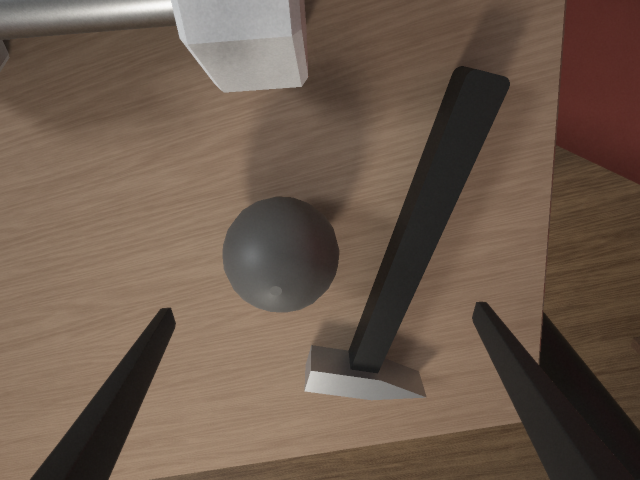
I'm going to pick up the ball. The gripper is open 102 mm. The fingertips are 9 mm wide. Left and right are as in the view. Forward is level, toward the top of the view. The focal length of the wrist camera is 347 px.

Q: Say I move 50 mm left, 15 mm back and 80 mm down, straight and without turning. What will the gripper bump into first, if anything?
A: The ball

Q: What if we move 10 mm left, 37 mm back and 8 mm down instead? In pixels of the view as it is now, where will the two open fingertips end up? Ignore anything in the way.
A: (176, 368) and (422, 363)

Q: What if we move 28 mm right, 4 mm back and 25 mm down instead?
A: (265, 278) and (515, 273)
